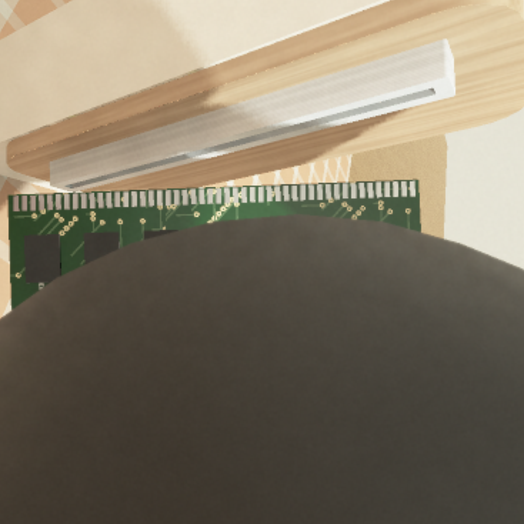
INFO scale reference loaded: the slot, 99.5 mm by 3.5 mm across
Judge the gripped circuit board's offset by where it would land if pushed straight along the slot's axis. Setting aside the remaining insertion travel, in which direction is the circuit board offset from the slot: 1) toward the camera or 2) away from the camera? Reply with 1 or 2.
1
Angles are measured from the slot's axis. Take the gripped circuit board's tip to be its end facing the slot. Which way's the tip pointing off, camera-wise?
Toward the camera.
